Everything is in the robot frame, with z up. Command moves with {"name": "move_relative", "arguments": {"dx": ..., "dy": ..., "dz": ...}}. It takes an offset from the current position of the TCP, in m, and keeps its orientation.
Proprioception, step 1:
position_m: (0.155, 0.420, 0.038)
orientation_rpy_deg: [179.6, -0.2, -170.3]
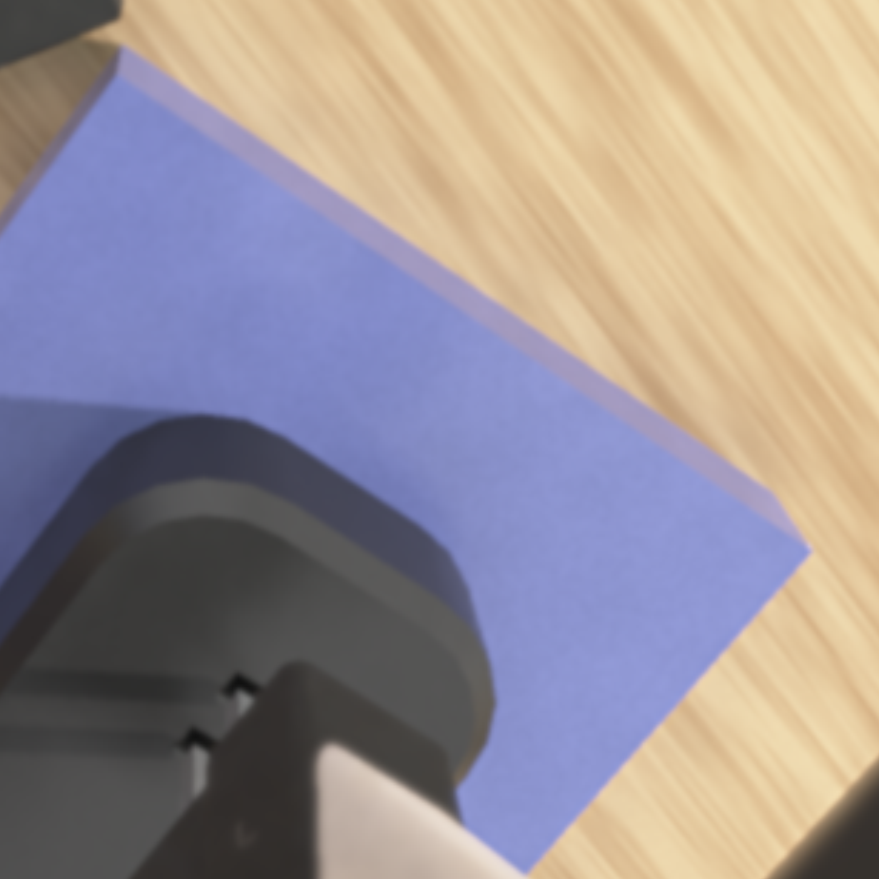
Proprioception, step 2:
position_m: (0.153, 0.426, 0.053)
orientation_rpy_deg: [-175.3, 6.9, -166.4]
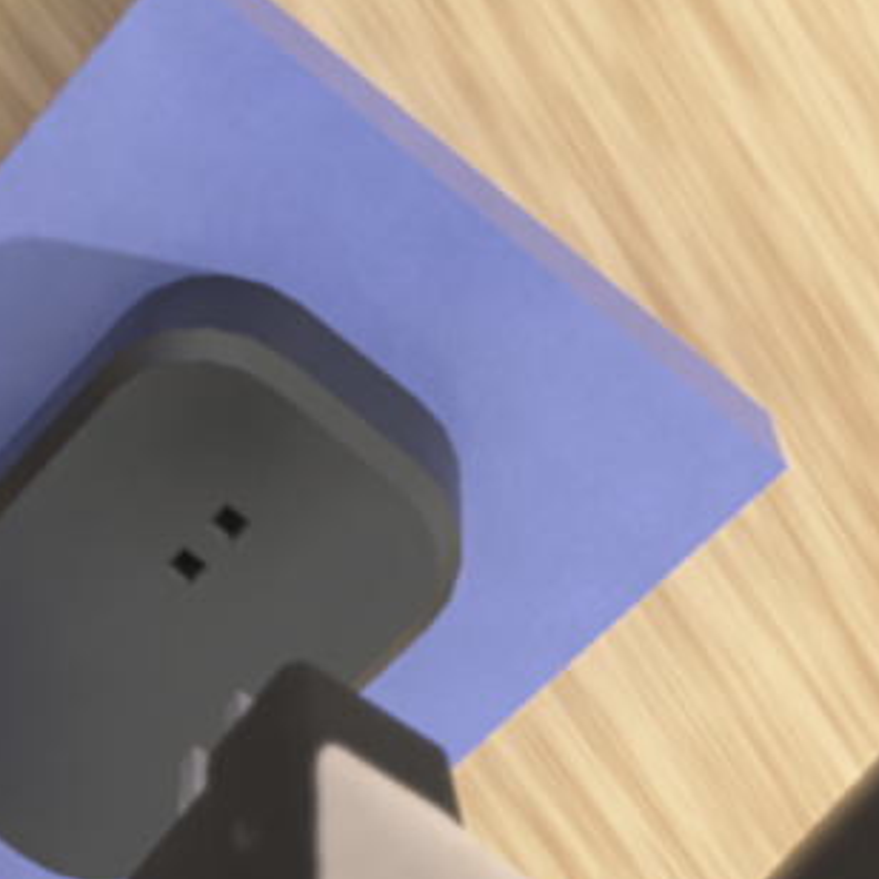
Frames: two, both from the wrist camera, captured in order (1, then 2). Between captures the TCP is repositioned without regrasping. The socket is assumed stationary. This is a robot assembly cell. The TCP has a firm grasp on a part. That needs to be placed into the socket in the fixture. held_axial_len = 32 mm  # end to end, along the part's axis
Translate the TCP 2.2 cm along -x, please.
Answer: {"name": "move_relative", "arguments": {"dx": -0.022, "dy": 0.000, "dz": 0.000}}

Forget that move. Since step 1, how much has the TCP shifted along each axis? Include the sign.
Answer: (-0.002, 0.006, 0.015)

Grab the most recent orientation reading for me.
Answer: [-175.3, 6.9, -166.4]
